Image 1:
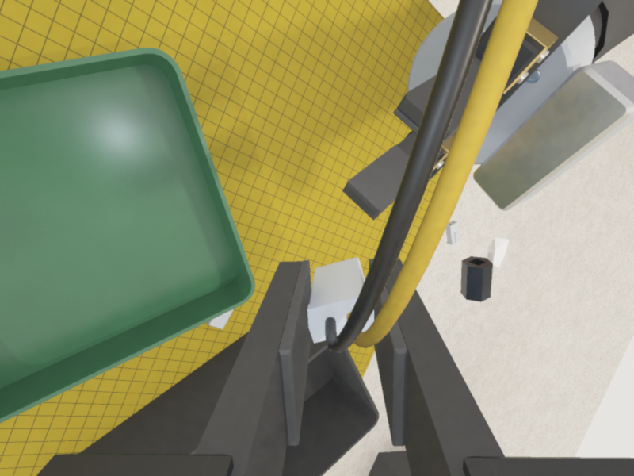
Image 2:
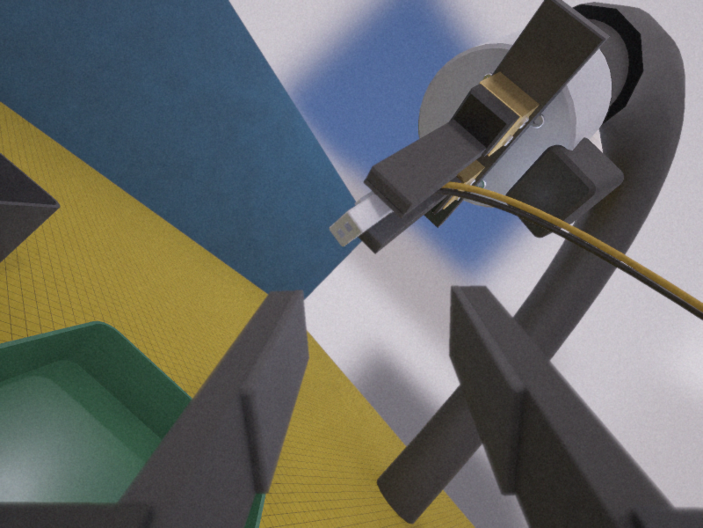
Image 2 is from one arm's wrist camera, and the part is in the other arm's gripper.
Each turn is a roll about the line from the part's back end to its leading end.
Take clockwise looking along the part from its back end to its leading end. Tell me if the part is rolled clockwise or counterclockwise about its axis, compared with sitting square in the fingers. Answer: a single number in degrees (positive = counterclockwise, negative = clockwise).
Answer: +14
